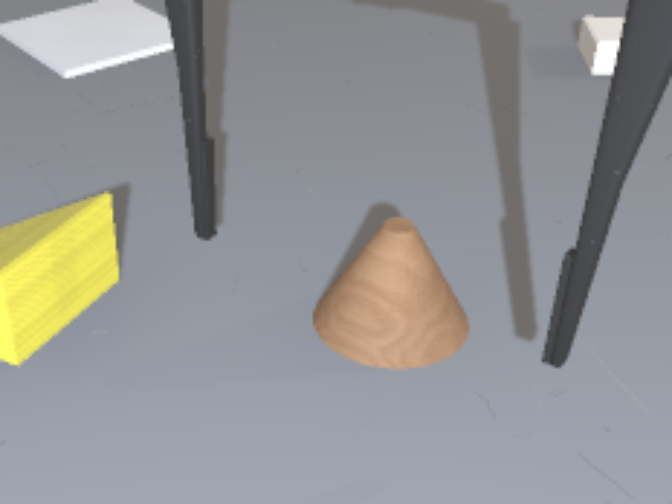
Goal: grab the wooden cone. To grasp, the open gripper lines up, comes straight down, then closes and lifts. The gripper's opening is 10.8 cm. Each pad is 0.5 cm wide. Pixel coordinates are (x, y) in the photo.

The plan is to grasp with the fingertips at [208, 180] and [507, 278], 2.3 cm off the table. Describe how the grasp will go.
A finger catches its edge, and pushes it aside.
